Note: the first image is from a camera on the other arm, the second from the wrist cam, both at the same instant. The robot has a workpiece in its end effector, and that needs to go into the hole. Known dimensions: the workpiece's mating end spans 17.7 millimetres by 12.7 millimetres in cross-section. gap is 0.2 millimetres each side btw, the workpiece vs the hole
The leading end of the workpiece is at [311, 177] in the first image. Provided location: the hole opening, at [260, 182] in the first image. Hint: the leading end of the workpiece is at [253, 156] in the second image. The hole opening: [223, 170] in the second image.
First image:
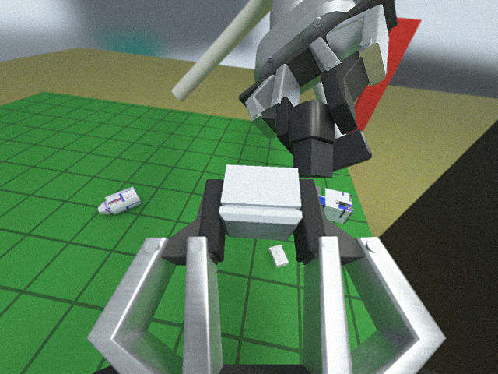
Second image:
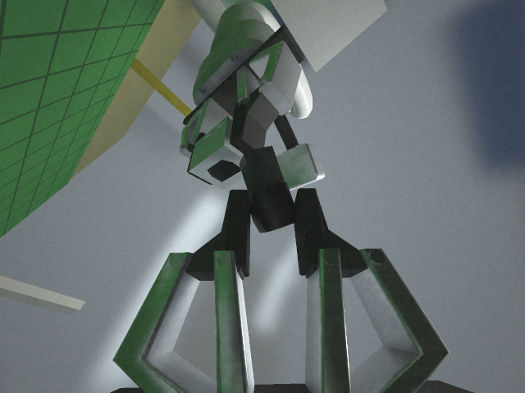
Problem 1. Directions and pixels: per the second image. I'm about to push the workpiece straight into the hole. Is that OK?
Not yet. Swing the workpiece's rear end 20 degrees to the left and 22 degrees nearer to the camera, pivoting on its tip. Twist it 38 degrees clockwise, as seen from its rear end. Move the workpiece 15 mm to the left and 21 mm further from the camera. Then guide it straight in.
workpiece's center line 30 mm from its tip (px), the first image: [311, 118]
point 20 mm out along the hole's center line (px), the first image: [261, 151]
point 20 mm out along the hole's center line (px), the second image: [220, 201]
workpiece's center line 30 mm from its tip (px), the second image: [274, 217]
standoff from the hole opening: 7 mm
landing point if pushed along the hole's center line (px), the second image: [253, 145]
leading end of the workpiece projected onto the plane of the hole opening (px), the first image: [312, 188]

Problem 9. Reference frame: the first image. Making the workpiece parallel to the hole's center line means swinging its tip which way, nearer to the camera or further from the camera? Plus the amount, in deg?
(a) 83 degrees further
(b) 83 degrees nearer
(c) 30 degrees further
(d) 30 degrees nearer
d

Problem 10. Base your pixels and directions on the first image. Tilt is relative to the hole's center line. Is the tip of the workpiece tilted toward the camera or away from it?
away
